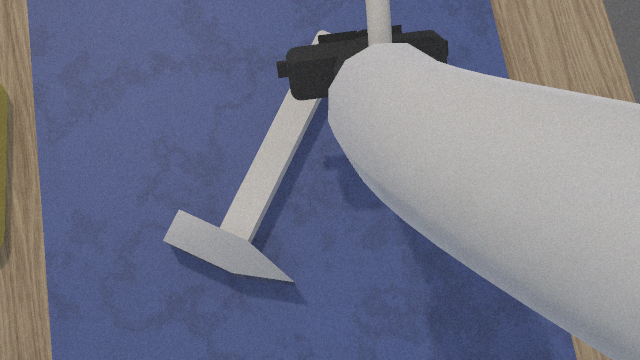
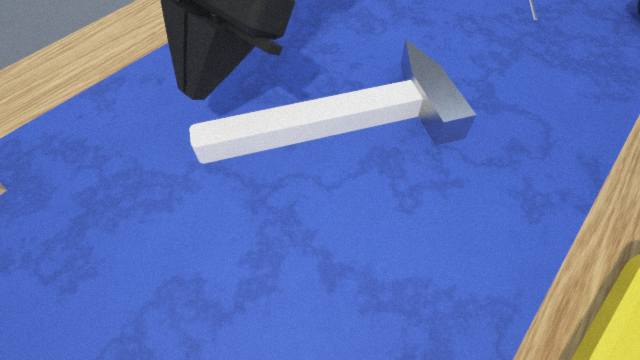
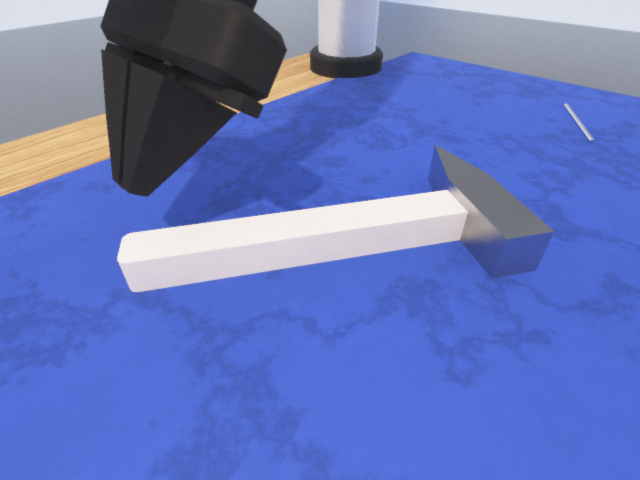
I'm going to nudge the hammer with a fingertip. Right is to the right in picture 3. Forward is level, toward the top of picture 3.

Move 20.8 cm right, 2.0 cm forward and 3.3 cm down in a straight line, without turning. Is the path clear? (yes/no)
no
